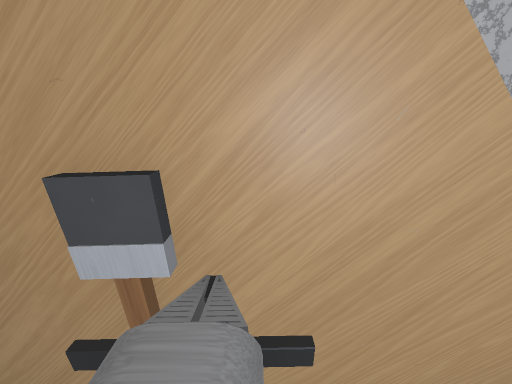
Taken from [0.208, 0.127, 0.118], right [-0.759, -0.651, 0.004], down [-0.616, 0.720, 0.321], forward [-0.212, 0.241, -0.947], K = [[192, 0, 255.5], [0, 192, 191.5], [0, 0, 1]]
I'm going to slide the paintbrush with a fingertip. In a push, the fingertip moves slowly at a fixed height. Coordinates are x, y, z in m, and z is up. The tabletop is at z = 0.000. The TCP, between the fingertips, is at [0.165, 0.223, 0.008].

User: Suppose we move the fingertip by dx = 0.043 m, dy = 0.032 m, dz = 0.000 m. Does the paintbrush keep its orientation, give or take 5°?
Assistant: Yes.
